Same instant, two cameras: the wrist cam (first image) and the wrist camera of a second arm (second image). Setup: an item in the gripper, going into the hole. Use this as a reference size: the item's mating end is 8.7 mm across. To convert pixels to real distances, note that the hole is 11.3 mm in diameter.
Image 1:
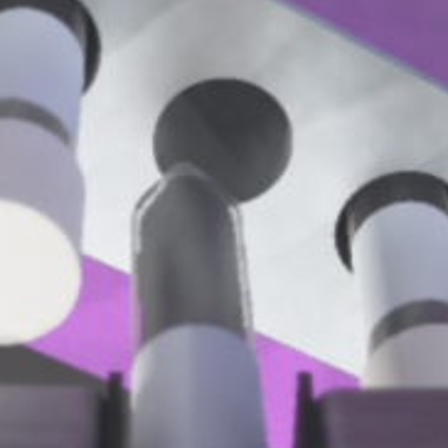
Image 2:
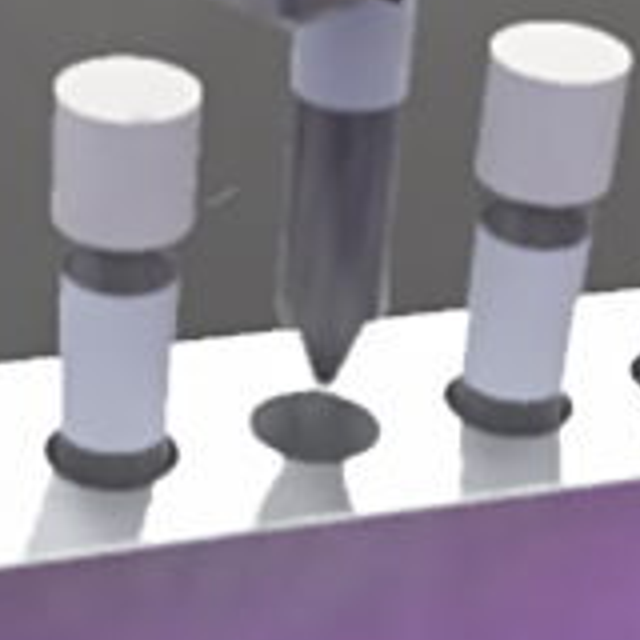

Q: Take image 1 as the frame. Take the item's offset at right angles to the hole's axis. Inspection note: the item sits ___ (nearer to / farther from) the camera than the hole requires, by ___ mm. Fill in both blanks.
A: Farther from, 1.9 mm
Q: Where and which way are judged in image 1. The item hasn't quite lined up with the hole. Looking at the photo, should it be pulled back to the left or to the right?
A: It should be pulled back to the right.
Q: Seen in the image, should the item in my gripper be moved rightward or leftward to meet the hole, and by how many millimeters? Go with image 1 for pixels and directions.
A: Rightward, 3.2 mm
